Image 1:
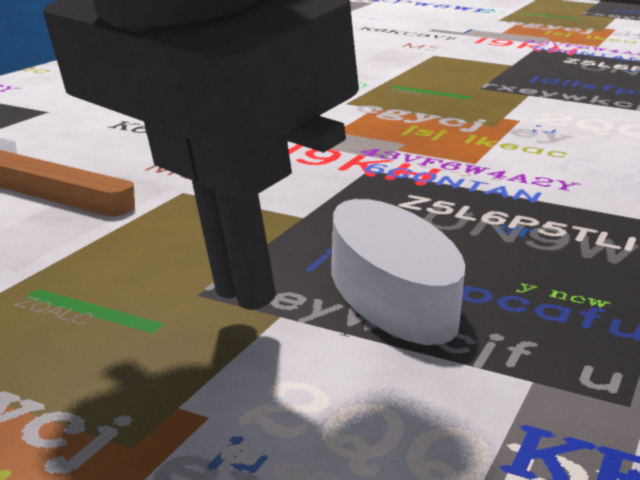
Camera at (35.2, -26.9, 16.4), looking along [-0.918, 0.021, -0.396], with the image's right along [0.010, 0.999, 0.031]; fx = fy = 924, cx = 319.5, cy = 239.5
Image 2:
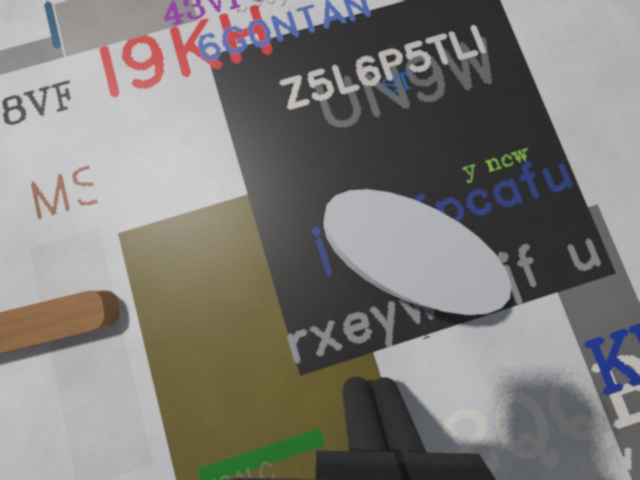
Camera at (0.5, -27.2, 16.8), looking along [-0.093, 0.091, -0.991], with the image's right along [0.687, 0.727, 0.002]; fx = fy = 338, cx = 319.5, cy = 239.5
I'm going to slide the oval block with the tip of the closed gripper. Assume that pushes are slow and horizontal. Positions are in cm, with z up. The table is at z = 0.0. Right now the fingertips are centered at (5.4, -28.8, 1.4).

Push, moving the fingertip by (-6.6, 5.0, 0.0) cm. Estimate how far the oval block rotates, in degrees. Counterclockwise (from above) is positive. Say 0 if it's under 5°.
-35

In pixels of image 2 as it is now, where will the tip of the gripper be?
(347, 207)

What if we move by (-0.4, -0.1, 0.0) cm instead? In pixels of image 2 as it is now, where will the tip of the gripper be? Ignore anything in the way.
(362, 387)
